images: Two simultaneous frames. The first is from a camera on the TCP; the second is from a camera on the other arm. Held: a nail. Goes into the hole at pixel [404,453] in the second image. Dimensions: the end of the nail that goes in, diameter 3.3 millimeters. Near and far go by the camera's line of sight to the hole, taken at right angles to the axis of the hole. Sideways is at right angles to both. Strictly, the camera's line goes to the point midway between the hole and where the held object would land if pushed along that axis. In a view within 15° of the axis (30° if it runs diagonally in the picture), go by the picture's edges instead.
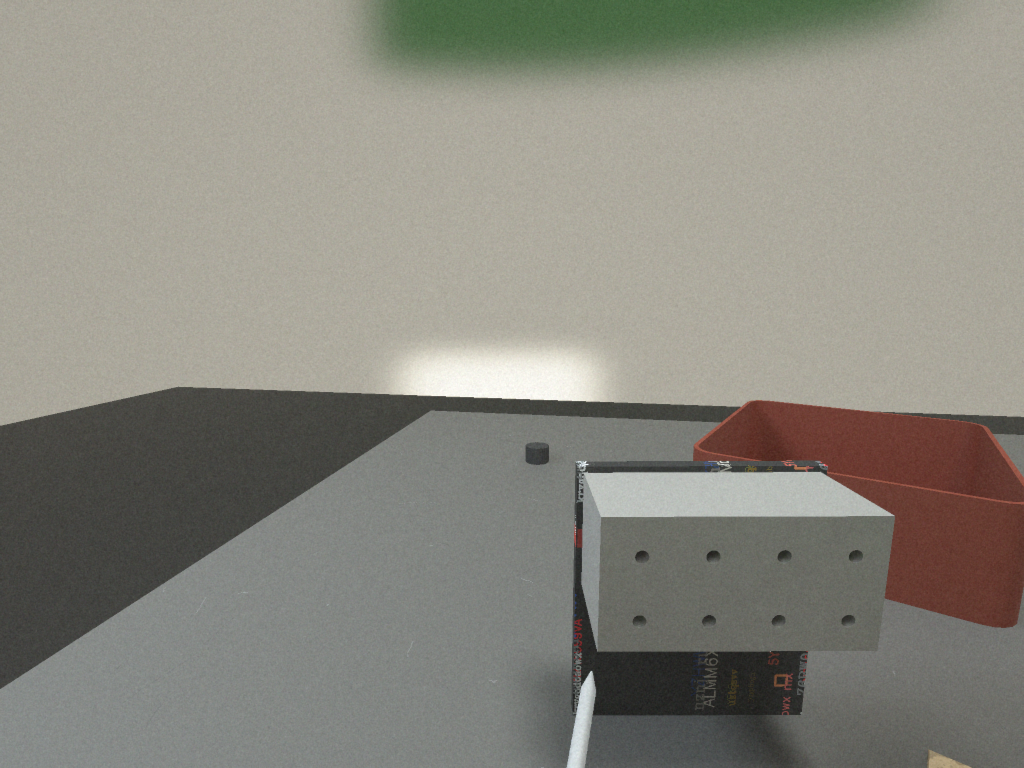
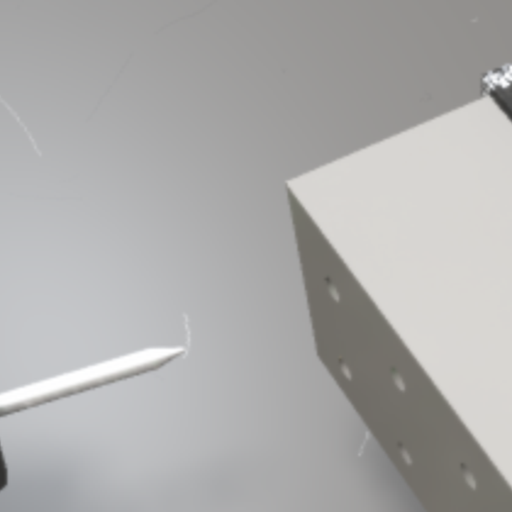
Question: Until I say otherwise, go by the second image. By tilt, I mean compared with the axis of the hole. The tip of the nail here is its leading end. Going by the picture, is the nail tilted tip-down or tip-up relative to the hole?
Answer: tip-down

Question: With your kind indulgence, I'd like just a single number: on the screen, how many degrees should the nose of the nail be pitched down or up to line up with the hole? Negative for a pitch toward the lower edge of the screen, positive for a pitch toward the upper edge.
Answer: +8°

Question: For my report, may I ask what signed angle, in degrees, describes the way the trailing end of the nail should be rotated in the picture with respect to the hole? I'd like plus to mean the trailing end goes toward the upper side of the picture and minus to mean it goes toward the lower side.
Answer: -8°

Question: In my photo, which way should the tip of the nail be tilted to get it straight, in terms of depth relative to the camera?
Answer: Away from the camera

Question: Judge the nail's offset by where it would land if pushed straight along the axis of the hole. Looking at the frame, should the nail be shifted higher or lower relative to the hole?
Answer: Lower

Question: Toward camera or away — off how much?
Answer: 19.4 mm away from the camera.

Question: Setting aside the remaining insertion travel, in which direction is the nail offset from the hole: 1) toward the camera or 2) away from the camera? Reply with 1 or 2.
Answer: 2
